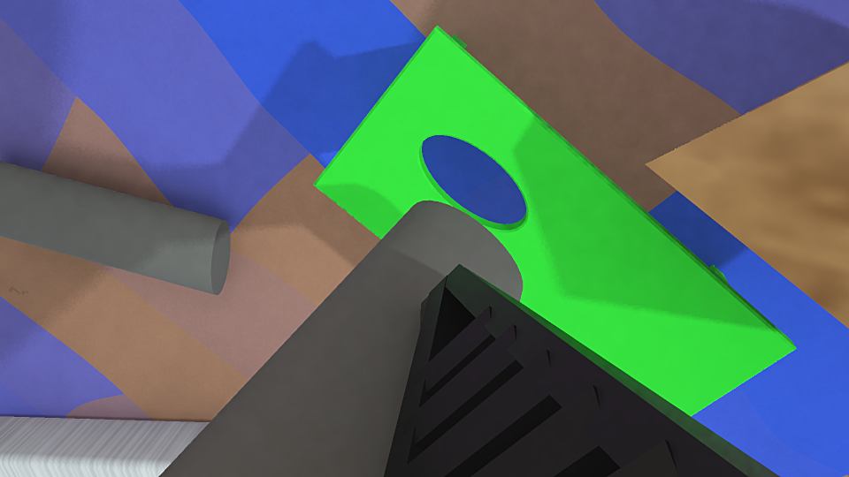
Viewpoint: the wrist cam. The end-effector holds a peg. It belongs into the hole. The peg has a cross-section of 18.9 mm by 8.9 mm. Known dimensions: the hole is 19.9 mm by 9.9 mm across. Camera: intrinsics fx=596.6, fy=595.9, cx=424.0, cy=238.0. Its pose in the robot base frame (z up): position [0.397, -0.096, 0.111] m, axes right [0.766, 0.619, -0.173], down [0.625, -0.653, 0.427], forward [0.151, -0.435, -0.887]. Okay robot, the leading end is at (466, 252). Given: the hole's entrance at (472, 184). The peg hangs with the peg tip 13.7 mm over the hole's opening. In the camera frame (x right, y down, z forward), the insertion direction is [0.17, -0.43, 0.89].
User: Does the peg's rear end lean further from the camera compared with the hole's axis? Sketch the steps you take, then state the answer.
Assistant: If it were straight, the peg would be seen about 27° from end-on
It's seen about 23° from end-on
Its rear end leans 27 - 23 = 4° nearer to the camera, so its leading end points further from the camera
So: No
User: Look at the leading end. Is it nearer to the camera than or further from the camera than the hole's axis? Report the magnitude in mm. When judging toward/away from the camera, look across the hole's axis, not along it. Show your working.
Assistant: Leading end at (466, 252), hole at (472, 184)
Gap along the axis ≈ 13.7 mm
Pushed straight in, it lands at (475, 212)
Its miss has a component of 26.2 px further from the camera
Scale that way ≈ 6.07 px/mm
Offset = 26.2 / 6.07 = 4.3 mm
So: Further, 4.3 mm
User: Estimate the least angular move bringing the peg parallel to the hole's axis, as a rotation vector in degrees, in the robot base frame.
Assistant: [2, 7, 0]
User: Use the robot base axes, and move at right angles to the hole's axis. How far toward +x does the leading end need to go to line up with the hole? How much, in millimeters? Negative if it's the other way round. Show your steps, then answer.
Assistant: Move to the right ≈ -1.5 mm, along [0.89, 0.45, 0.00]
Move further from the camera ≈ -4.3 mm, along [0.45, -0.89, 0.00]
x: -1.5 × 0.89 + -4.3 × 0.45 = -3.3 mm
So: -3.3
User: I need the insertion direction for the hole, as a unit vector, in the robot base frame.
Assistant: [0.00, 0.00, -1.00]
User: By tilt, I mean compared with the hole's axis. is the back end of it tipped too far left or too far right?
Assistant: left
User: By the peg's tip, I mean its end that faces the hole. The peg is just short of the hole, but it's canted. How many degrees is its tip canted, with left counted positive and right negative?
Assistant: -5°
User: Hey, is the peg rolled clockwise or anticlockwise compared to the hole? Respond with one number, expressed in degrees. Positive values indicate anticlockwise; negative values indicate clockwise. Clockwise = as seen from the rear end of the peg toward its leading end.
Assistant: +1
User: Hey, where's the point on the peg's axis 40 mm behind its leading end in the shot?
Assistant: (365, 445)
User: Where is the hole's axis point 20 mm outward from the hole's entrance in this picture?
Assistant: (456, 241)
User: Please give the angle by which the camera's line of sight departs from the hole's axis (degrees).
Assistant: 21°
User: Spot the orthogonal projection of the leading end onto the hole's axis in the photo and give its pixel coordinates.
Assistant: (462, 220)
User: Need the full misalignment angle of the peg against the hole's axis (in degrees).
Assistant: 7°
